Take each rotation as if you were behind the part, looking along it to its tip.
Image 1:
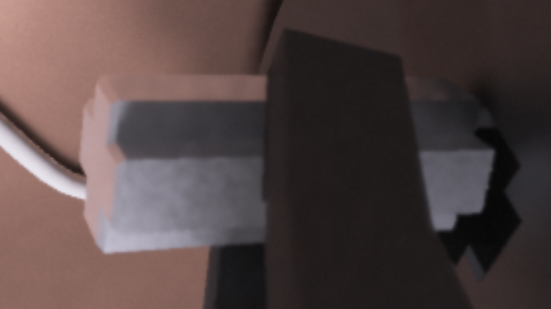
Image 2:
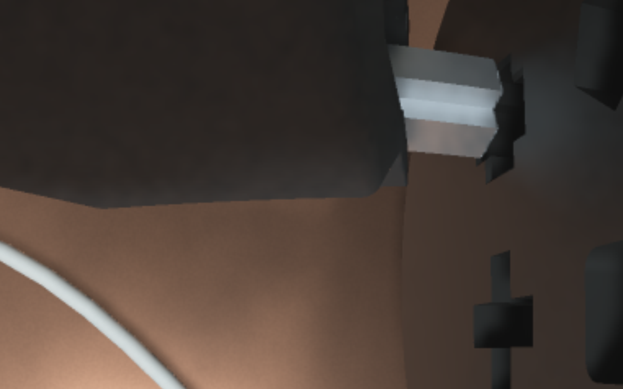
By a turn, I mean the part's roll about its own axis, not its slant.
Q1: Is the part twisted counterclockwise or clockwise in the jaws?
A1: counterclockwise
